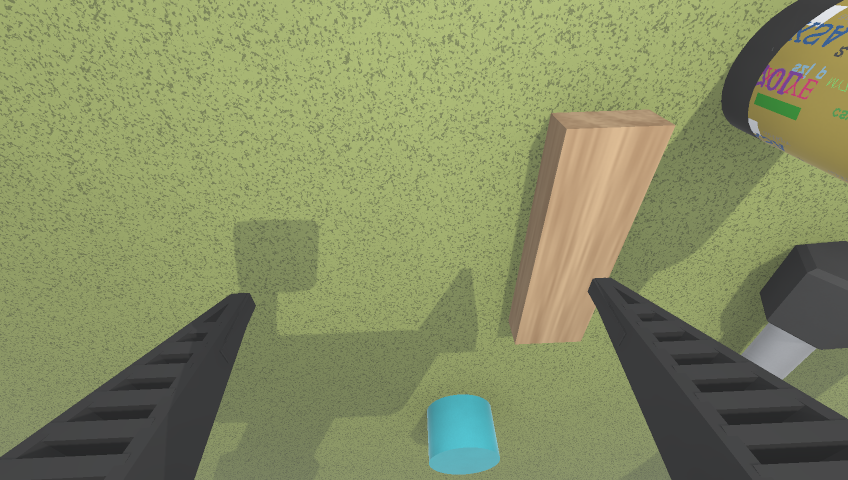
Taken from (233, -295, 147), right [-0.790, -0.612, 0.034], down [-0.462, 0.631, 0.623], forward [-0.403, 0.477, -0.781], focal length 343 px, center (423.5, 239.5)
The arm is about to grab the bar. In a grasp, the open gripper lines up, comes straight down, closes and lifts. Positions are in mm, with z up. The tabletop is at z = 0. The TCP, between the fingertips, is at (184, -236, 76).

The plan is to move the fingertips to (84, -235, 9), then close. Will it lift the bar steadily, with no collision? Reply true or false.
true
